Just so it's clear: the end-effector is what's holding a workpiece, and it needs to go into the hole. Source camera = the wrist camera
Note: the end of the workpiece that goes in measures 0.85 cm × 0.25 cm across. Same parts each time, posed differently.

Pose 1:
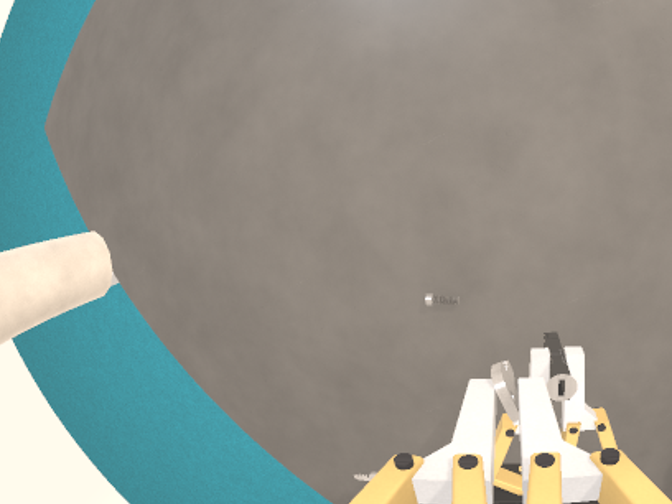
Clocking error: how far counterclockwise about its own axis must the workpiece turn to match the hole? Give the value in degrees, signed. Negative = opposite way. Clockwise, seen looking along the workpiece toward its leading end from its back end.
-22
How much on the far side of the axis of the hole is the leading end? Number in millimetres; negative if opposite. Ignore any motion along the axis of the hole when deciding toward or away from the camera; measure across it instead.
-21
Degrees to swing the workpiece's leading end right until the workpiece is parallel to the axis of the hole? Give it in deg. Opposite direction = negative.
2
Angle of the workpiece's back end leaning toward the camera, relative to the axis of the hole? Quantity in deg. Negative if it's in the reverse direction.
9
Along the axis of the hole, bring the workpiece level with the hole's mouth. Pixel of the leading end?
(506, 354)

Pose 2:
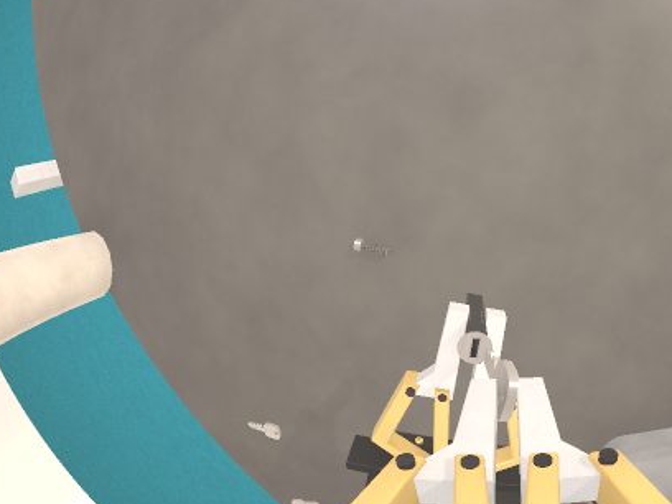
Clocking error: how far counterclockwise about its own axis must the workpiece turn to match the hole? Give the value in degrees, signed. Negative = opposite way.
2
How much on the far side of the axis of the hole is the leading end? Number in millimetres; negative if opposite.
2
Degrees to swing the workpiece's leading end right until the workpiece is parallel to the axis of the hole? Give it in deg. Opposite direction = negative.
6
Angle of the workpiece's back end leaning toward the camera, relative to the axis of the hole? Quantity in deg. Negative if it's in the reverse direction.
-1
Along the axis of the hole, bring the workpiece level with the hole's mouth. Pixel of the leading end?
(488, 350)

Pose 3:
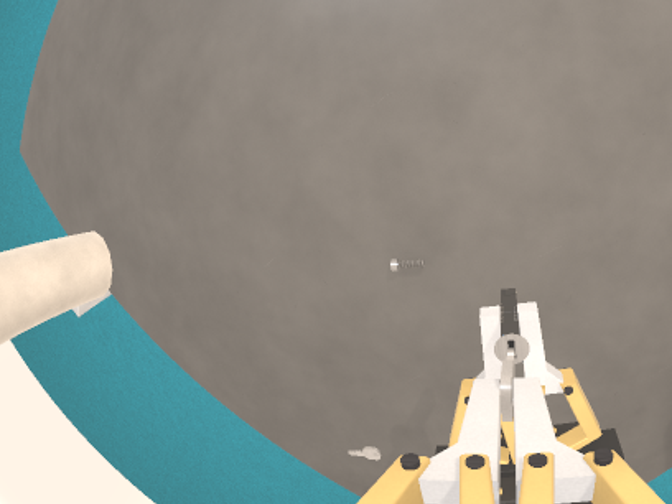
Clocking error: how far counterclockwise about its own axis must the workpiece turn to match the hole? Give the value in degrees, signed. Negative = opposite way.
5
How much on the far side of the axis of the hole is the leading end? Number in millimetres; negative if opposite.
0
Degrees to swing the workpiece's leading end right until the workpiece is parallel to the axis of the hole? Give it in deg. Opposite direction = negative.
-4
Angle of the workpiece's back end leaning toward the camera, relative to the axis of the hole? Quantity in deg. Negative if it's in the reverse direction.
4
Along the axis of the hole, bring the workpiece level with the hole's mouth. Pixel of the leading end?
(511, 349)

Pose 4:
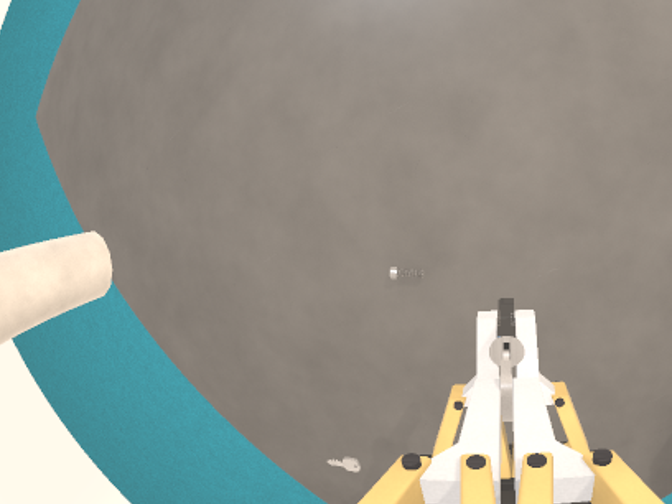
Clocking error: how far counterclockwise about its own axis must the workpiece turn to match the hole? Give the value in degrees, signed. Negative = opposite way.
0
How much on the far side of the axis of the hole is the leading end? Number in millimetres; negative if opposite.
0
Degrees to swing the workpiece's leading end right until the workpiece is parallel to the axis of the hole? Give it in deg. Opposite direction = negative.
0
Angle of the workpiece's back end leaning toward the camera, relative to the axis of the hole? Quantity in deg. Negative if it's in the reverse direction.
0
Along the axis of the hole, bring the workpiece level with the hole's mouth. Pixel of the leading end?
(506, 352)

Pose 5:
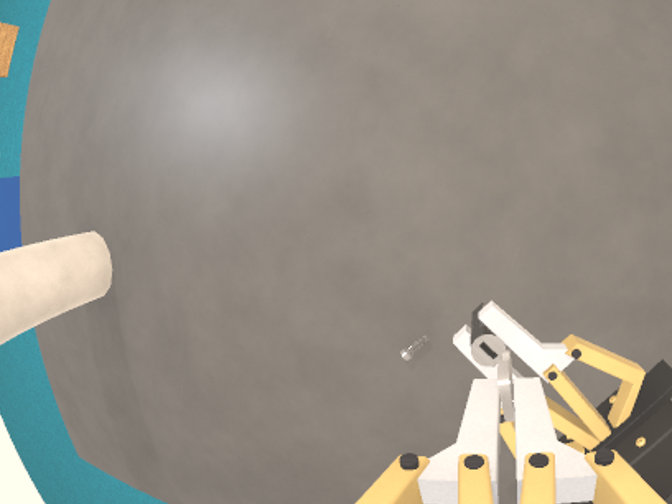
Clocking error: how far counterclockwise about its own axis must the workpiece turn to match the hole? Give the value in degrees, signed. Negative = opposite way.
35
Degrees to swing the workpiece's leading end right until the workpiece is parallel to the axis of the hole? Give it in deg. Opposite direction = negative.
-4
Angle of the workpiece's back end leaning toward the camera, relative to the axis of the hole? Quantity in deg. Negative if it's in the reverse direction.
-3
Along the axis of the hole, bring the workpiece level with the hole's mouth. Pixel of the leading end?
(506, 348)
